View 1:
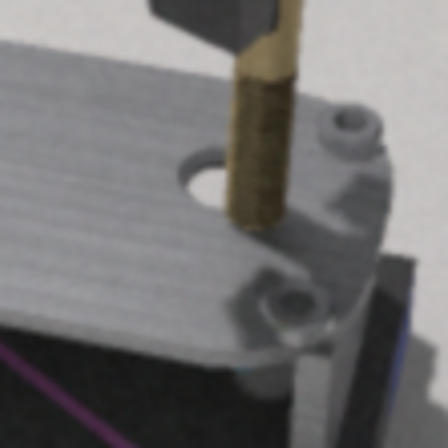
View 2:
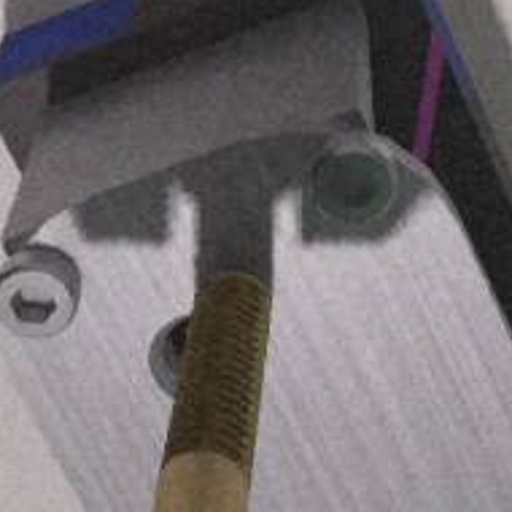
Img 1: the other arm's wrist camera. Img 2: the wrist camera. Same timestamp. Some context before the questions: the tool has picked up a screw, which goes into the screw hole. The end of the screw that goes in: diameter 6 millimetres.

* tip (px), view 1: (254, 211)
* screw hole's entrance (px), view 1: (221, 176)
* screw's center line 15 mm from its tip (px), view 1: (264, 83)
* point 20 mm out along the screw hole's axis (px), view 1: (227, 10)
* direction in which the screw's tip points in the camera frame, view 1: [-0.04, 0.86, 0.51]
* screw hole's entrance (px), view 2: (204, 360)
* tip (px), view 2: (233, 301)
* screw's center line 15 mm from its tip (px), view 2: (208, 457)
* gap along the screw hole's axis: 0.3 mm
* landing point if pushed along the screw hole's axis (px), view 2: (233, 298)
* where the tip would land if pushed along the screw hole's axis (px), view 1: (254, 213)
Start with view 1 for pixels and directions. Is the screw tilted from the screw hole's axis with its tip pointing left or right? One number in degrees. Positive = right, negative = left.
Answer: -2
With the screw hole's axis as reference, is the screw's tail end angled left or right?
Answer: right
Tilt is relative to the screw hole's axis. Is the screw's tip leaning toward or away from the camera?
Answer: It's leaning toward the camera.
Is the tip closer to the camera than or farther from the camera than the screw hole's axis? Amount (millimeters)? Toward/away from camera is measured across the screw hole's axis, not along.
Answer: closer, 4.9 mm
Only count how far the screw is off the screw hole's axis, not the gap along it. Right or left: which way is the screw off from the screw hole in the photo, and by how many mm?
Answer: Right, 3.2 mm
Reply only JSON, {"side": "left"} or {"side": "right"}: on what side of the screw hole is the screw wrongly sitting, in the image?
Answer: {"side": "right"}
